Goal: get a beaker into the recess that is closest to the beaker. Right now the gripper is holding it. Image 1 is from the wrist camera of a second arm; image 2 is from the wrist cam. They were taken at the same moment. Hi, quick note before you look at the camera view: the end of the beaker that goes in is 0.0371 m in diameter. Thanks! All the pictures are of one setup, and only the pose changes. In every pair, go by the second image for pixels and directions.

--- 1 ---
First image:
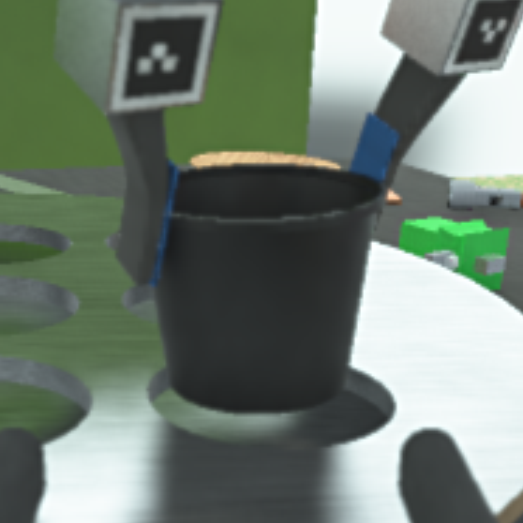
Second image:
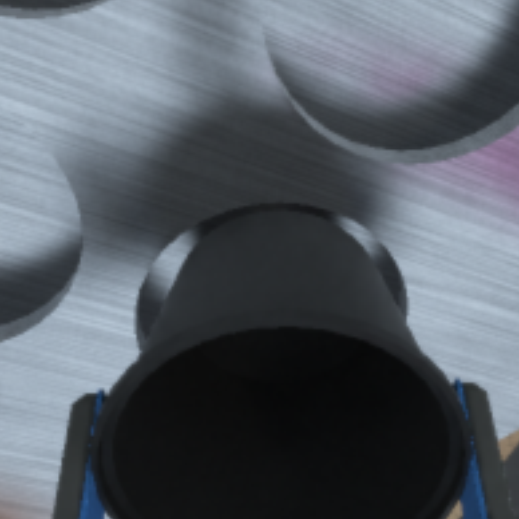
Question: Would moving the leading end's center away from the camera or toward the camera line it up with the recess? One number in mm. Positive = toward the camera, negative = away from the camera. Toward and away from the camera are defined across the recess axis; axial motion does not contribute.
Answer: -6

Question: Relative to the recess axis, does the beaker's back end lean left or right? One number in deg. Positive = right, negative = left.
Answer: -4

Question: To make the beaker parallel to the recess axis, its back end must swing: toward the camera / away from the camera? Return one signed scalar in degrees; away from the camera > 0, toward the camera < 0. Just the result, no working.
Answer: 1
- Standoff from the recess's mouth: 1 mm

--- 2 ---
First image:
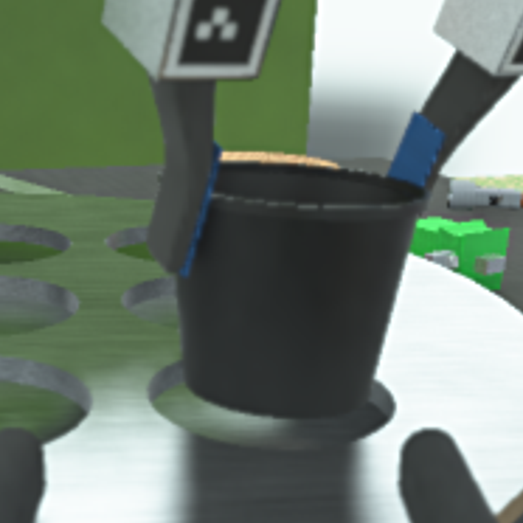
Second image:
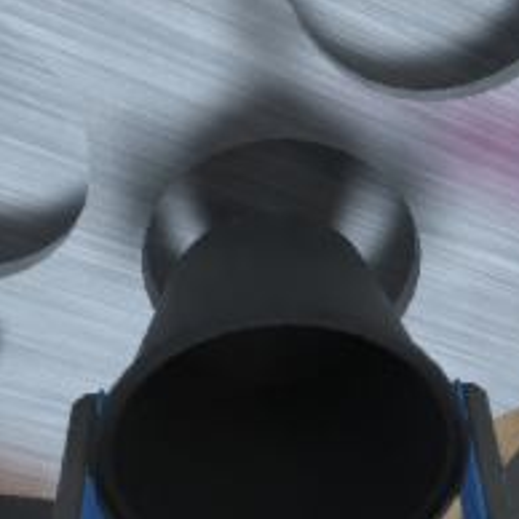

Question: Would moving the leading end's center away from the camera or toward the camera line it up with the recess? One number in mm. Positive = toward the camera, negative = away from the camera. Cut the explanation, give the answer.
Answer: 4

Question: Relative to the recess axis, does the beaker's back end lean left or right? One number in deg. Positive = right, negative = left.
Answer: 2

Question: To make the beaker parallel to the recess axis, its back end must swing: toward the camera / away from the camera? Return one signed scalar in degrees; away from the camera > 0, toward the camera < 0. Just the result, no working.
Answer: 1
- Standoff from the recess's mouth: 5 mm

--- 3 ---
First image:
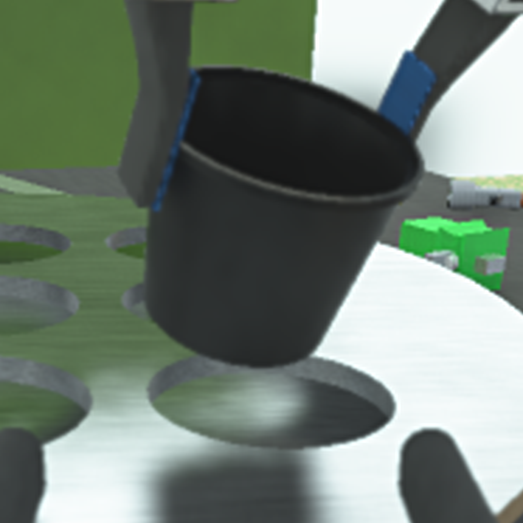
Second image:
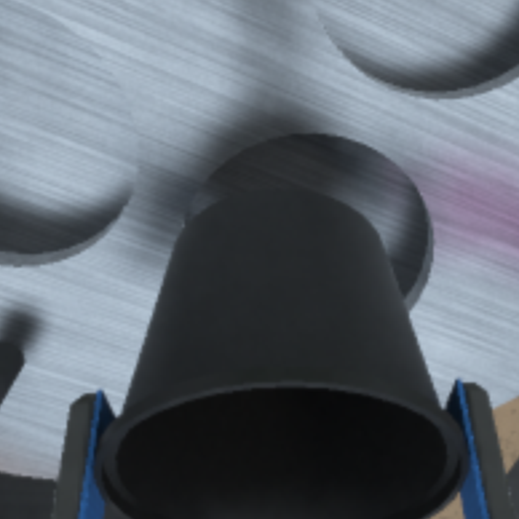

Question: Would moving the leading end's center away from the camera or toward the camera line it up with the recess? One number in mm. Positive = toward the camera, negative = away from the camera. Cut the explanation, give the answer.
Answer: -6

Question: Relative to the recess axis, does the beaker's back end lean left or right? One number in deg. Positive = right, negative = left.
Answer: -1

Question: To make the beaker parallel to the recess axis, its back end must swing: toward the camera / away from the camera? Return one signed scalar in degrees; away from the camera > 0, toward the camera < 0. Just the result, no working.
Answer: -20
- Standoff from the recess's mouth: 17 mm
